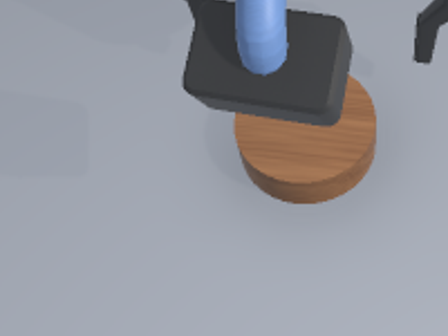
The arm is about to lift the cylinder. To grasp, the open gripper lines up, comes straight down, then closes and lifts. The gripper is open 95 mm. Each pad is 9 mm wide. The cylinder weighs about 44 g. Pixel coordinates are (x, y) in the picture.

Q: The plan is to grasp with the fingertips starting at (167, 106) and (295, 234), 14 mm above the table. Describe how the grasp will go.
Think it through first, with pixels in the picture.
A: Way in: clear.
Between the pads: nothing. They close 2 mm to the side of it.
Answer: The fingers miss it, and close on air.
